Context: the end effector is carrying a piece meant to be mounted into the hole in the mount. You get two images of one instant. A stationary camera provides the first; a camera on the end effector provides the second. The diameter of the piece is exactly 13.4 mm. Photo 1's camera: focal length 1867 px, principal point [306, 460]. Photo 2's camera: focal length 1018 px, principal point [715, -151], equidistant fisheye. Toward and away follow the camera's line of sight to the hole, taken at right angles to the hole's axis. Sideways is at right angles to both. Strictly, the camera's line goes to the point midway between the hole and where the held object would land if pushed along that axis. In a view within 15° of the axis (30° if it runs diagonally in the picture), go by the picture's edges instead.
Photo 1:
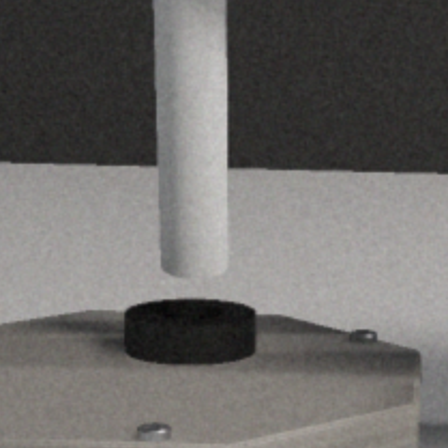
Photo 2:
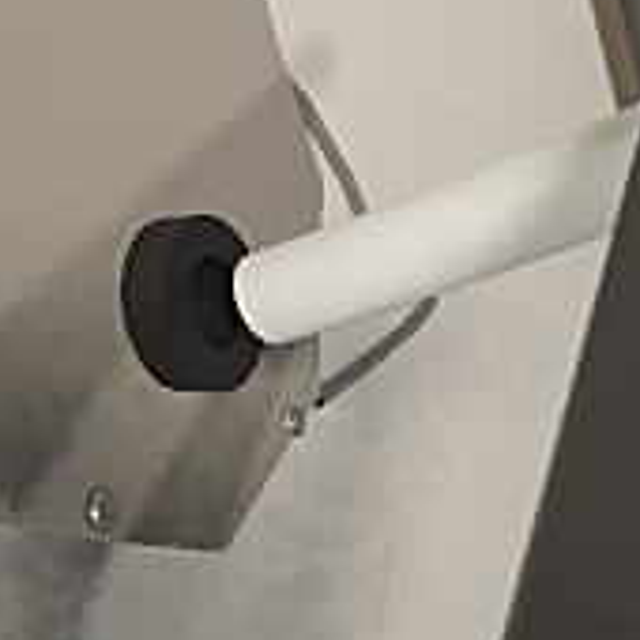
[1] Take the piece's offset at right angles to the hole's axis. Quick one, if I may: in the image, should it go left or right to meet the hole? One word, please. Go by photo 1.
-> left

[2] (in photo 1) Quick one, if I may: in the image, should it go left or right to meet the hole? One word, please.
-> left

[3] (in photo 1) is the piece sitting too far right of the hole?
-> yes

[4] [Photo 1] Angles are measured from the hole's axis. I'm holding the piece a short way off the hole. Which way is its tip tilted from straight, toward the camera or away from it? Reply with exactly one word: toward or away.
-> away

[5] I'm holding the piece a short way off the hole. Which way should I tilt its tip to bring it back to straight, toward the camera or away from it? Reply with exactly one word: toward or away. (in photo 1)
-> toward

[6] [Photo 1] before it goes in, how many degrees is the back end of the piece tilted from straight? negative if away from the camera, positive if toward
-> +14°

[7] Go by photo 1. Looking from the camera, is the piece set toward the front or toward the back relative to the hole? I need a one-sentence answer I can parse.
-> It is set toward the front.

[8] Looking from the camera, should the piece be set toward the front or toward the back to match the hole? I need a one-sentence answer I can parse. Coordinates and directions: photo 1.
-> It should be set toward the back.

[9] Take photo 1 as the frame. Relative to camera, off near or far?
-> Near
